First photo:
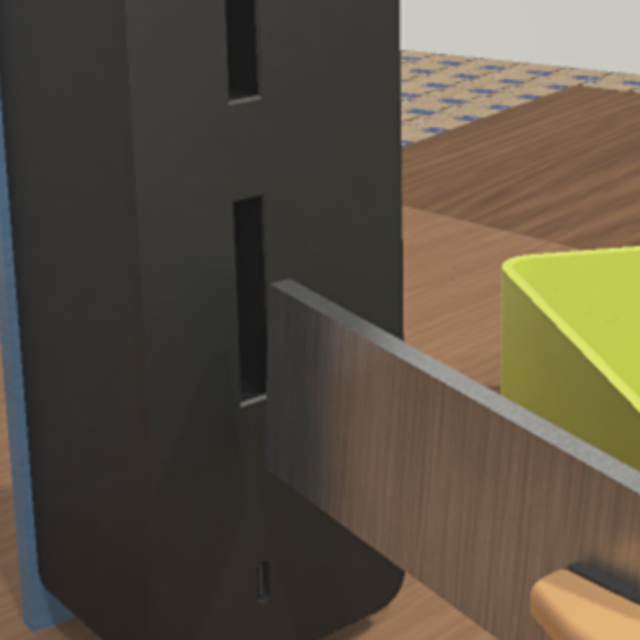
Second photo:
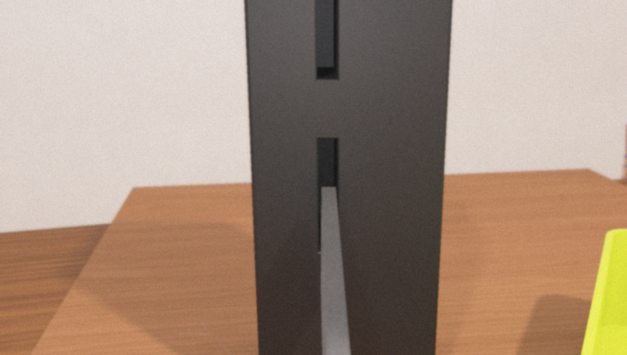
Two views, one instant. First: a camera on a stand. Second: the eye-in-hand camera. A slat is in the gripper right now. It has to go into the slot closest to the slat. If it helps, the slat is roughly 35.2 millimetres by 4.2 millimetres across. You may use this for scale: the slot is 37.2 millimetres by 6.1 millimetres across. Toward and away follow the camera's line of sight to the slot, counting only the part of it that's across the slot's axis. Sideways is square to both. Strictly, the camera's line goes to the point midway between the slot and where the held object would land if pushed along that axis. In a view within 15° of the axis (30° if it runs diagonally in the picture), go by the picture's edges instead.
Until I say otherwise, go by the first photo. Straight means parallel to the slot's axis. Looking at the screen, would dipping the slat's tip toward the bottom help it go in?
Yes

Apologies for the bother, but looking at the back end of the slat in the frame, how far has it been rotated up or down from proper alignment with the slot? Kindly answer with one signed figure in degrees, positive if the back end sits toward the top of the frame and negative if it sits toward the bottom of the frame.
-4°

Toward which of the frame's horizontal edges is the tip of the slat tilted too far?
Toward the top edge

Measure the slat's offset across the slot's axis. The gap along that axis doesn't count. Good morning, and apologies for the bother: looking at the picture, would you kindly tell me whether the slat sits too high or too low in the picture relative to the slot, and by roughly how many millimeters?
Too low, by 9.7 mm

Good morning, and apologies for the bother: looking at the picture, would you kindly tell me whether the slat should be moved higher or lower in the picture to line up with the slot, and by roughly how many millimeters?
Higher, by 9.7 mm

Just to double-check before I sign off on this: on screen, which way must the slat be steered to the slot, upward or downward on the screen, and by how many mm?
Upward, 9.7 mm

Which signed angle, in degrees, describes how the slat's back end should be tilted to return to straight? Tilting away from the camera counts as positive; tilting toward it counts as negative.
-3°

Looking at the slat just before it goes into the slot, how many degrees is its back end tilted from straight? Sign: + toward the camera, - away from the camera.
-3°

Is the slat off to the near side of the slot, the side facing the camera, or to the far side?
far

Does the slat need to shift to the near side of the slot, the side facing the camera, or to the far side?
near
